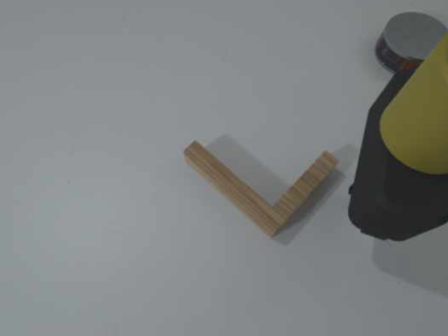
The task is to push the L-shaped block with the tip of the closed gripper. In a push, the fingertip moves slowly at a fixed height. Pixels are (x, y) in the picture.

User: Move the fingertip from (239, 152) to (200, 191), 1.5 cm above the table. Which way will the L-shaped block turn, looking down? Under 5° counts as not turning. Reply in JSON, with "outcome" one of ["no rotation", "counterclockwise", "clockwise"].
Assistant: {"outcome": "counterclockwise"}
